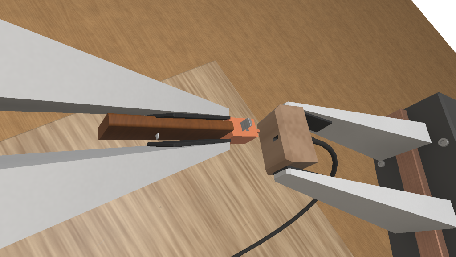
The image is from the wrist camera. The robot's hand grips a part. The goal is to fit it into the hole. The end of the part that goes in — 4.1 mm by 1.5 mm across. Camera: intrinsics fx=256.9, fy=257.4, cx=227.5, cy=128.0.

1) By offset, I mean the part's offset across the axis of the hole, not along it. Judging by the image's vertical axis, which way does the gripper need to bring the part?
Down

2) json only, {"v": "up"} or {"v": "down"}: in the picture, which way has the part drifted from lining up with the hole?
{"v": "up"}

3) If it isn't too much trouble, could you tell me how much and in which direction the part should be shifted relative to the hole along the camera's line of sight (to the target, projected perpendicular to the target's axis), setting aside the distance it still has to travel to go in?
1.9 mm away from the camera

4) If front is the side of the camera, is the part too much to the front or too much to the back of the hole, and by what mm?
Too much to the front, 1.9 mm.

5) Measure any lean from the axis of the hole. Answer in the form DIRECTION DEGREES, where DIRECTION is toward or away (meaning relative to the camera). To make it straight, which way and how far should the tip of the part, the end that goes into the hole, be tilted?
toward 15

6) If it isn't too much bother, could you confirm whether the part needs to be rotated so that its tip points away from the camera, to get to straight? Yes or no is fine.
No
